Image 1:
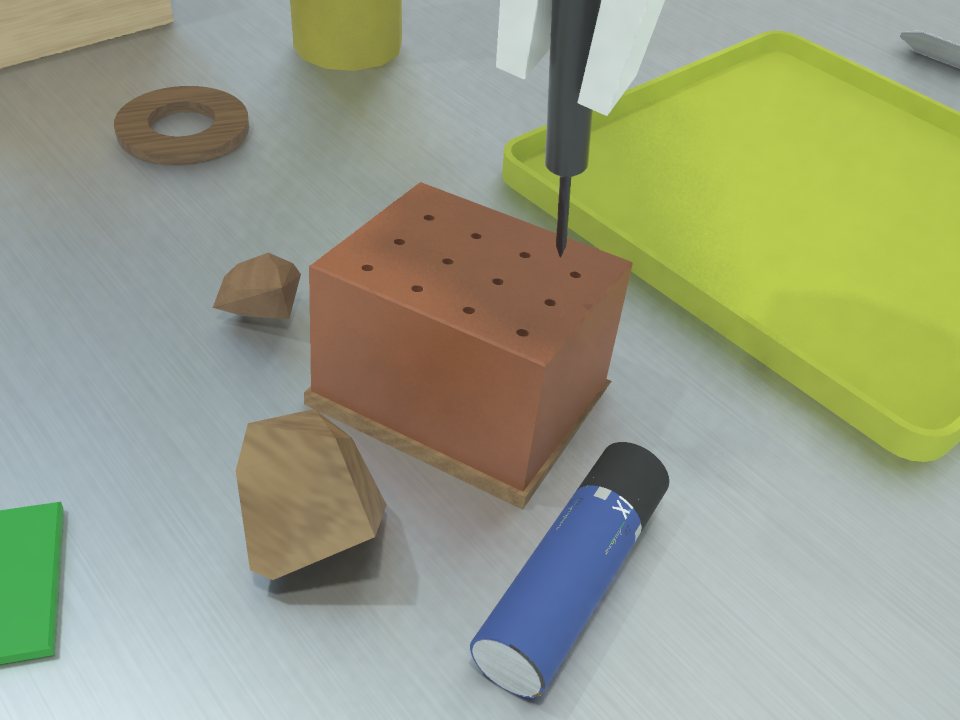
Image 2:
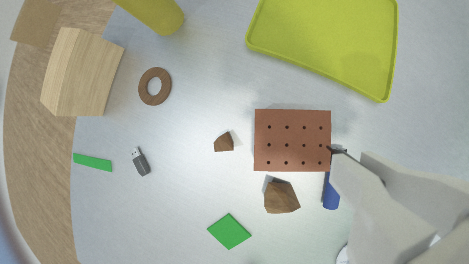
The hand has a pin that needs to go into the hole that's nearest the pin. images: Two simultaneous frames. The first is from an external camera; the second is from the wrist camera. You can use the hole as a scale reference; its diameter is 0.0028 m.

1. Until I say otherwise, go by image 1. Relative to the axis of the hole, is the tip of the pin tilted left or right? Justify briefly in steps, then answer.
Tip at x=560, y=256
50 mm back along its center line: x=572, y=71
If it were straight, that would be at x=595, y=52
The difference has a component of 19.2 px left
At about 5.02 px/mm, that's 19.2 / 5.02 = 3.8 mm
Its rear end leans asin(3.8 / 50) = 4° that way, so its tip points right
Final answer: right

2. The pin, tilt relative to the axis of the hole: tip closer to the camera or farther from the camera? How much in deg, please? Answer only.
farther, 10°

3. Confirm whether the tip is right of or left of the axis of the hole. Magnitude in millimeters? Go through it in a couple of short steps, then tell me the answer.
Tip at x=560, y=256, hole at x=550, y=302
Gap along the axis ≈ 13.2 mm
Pushed straight in, it lands at x=552, y=302
Its miss has a component of 2.3 px right
Scale that way ≈ 4.15 px/mm
Offset = 2.3 / 4.15 = 0.6 mm
Final answer: right, 0.6 mm

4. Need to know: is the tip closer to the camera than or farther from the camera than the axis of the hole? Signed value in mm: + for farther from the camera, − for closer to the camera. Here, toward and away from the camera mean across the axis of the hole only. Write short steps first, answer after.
Image 1: tip at x=560, y=256, hole at x=550, y=302
Image 2: tip at x=326, y=145, hole at x=320, y=145
Let g be the gap along the axis, d the offset away from image 1's camera, and s the offset to the right in image 1
s ≈ 0.6 mm
In image 1 it looks 10.8 mm out along the axis: 0.81 g + 0.59 d = 10.8
In image 2 it looks -0.5 mm across the axis (down is positive): -0.87 d - 0.48 s = -0.5
Solving: g = 13.2 mm, d = 0.2 mm
Final answer: 0.2

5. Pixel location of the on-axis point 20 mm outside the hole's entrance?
x=562, y=232

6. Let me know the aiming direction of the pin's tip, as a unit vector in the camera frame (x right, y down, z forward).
[0.01, 0.65, 0.76]

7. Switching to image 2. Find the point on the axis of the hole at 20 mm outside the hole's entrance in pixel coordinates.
x=328, y=146

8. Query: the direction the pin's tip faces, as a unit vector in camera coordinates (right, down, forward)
[0.16, -0.17, 0.97]

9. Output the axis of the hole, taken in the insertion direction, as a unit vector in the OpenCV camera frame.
[0.15, 0.02, 0.99]

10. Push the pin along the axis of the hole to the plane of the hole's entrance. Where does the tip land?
x=321, y=145
